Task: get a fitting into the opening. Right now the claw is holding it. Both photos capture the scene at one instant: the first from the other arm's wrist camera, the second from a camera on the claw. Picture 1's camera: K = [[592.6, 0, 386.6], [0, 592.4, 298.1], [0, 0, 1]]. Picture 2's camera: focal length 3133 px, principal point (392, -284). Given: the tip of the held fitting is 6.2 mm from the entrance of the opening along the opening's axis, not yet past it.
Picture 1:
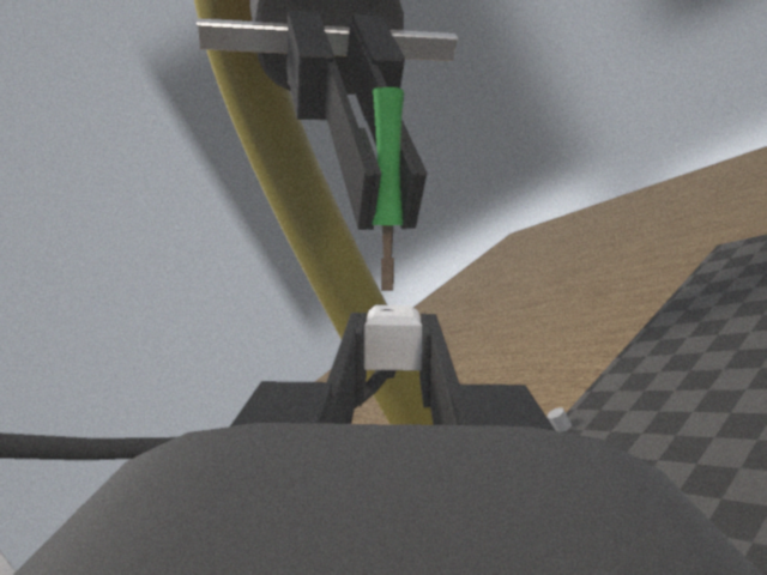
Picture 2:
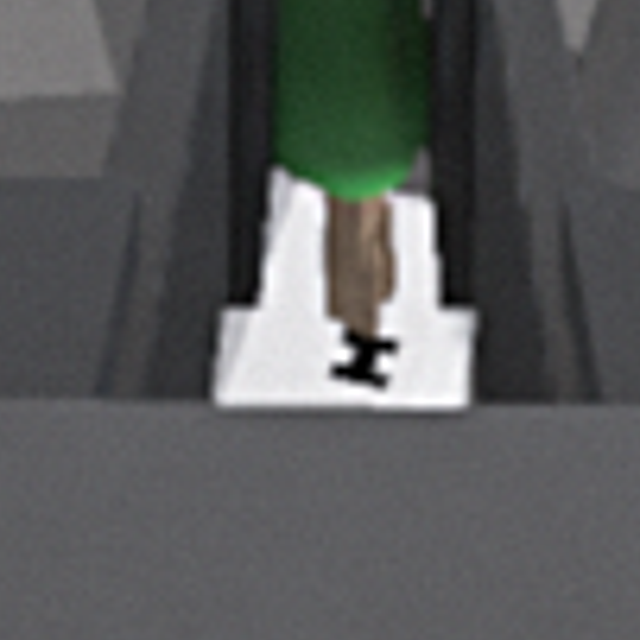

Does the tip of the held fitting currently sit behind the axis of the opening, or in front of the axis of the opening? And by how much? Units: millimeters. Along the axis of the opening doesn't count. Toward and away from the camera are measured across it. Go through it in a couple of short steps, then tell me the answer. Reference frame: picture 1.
Picture 1: tip at (387, 290), opening at (386, 309)
Picture 2: tip at (361, 306), opening at (364, 359)
Let g be the gap along the axis, d the offset away from picture 1's camera, and s the offset to the right in picture 1
s ≈ 0.1 mm
In picture 1 it looks 6.2 mm out along the axis: 0.99 g + 0.14 d = 6.2
In picture 2 it looks 3.4 mm out along the axis: 0.53 g - 0.82 d + 0.24 s = 3.4
Solving: g = 6.3 mm, d = -0.1 mm
Final answer: In front, 0.1 mm

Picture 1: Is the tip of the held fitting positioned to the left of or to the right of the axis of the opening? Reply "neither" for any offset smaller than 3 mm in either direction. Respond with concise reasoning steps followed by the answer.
Tip at (387, 290), opening at (386, 309)
Gap along the axis ≈ 6.2 mm
Pushed straight in, it lands at (387, 309)
Its miss has a component of 0.3 px to the right
Scale that way ≈ 3.11 px/mm
Offset = 0.3 / 3.11 = 0.1 mm
Final answer: neither

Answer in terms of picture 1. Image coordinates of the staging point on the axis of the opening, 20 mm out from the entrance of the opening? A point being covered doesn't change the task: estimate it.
(387, 247)

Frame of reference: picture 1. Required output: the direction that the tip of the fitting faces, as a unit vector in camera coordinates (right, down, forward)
[-0.01, 0.99, 0.12]

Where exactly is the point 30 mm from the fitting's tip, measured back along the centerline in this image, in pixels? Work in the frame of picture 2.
(351, 27)

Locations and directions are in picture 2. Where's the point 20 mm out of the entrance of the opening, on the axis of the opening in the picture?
(357, 187)

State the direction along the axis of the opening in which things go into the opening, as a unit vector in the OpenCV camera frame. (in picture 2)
[0.01, 0.68, 0.73]

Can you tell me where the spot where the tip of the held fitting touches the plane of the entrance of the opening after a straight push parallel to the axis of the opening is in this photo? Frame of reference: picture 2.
(363, 357)
